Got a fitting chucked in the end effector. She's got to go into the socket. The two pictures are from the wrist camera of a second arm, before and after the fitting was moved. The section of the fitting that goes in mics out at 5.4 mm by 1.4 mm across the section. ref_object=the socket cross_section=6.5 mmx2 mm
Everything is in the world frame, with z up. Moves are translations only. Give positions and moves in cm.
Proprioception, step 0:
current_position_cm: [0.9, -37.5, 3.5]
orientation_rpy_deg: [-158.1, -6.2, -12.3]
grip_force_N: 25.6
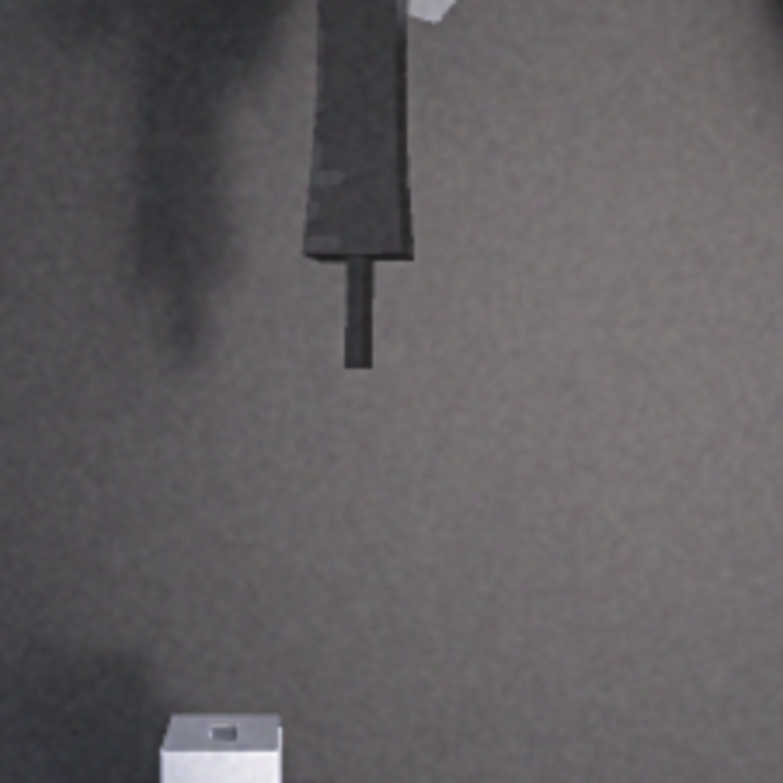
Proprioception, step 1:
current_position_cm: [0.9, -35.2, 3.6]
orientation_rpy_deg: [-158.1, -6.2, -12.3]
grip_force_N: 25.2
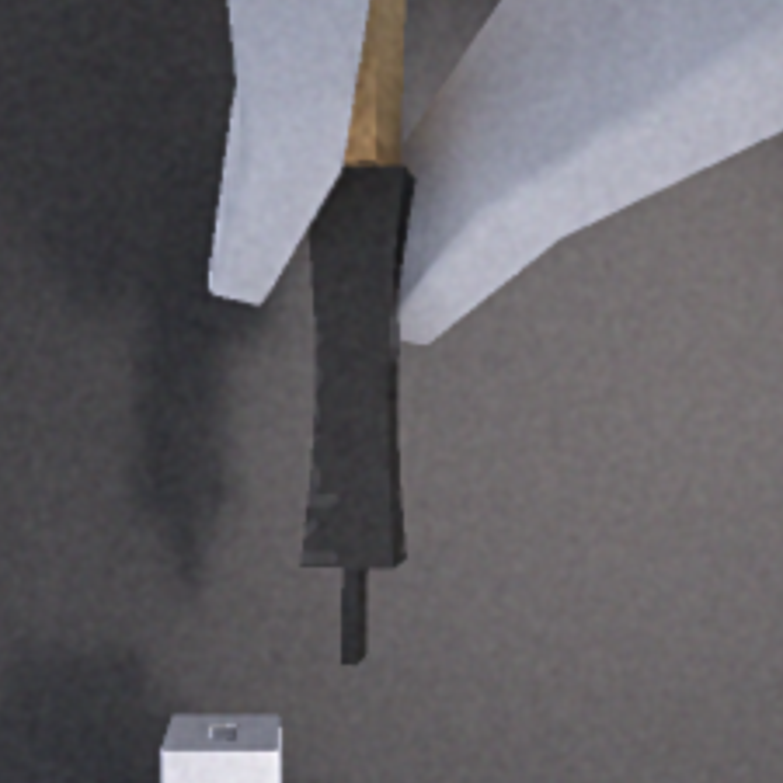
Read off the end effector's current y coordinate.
-35.2
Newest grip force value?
25.2 N
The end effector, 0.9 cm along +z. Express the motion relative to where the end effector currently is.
[0.0, 0.0, 0.9]
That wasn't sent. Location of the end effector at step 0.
[0.9, -37.5, 3.5]
